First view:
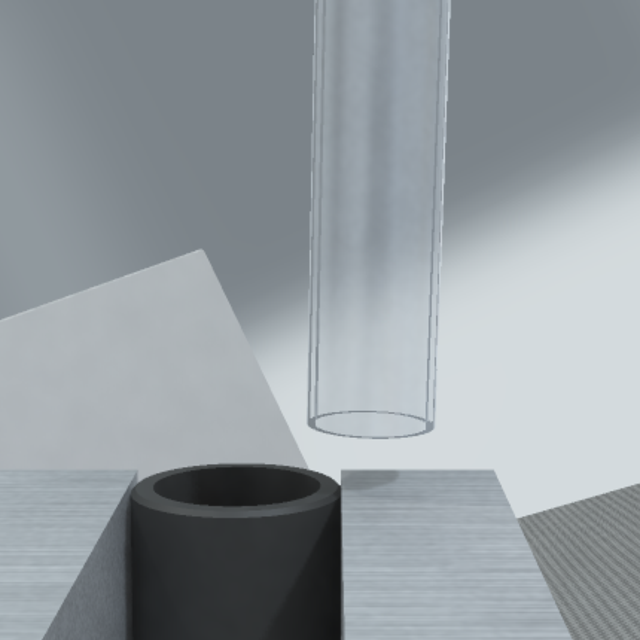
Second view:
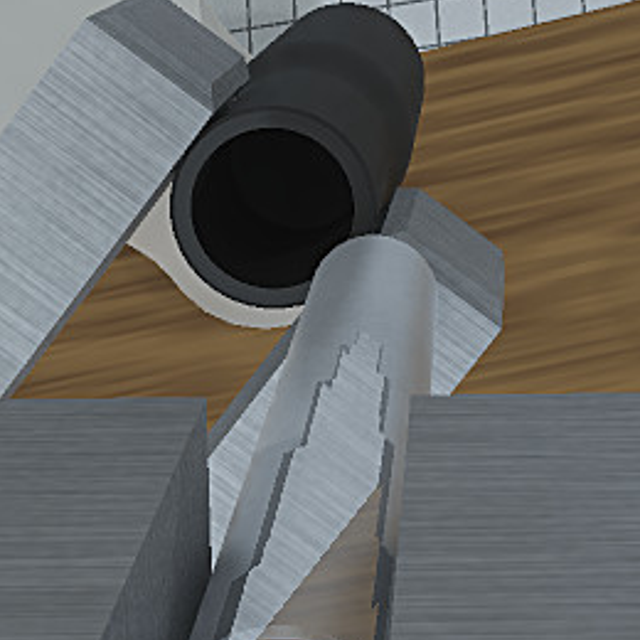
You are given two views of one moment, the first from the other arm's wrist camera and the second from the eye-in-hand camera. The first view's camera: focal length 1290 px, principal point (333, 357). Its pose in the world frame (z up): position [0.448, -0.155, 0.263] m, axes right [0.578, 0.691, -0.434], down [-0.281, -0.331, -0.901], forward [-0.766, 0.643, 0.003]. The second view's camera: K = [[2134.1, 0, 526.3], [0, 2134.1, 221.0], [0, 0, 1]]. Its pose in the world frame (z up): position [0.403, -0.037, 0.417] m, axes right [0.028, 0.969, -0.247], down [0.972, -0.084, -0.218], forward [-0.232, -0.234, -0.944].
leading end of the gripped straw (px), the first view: (370, 424)
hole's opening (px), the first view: (237, 485)
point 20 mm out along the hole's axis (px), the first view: (236, 234)
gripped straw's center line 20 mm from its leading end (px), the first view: (377, 170)
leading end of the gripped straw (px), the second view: (374, 297)
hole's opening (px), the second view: (272, 208)
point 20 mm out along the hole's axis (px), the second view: (247, 251)
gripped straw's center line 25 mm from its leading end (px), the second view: (357, 380)
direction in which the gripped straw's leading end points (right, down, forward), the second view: [-0.02, -0.19, 0.98]
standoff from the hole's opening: 5.0 mm
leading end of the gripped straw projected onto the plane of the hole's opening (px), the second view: (377, 285)
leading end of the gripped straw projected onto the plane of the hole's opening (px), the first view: (370, 485)
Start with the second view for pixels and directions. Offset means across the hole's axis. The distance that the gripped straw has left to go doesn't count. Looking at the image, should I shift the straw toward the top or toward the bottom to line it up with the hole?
Shift it toward the top of the image.
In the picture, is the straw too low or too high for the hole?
It's too low in the picture.
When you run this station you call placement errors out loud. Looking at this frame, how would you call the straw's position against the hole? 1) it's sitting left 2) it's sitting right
2
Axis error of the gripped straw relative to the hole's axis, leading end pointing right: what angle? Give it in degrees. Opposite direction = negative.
0.2
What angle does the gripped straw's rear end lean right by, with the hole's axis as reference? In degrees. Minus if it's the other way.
-0.2
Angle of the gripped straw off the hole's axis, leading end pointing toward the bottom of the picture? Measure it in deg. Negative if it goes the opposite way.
-1.8
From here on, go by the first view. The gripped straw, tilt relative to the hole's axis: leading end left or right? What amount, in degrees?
0.9° left
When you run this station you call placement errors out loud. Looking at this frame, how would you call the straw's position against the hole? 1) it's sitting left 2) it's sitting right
2
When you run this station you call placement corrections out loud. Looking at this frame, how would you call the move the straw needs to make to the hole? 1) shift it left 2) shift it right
1
